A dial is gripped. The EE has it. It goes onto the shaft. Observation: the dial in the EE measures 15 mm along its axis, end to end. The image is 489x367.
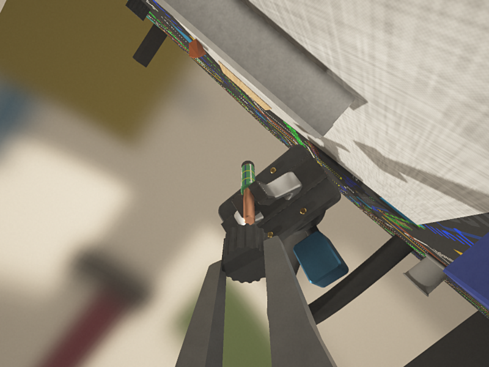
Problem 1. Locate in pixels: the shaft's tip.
[249, 220]
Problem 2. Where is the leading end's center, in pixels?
[246, 241]
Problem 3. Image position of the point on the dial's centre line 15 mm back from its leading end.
[246, 265]
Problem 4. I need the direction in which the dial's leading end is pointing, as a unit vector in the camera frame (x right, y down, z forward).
[0.00, -0.48, 0.88]
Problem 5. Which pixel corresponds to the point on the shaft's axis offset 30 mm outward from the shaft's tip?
[250, 259]
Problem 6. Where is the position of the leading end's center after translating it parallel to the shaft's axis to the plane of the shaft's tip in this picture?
[246, 216]
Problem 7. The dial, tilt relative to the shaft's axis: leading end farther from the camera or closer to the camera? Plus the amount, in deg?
closer, 1 degree
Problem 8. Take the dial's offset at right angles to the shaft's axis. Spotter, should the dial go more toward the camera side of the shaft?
No
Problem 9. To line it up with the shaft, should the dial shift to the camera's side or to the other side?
the other side
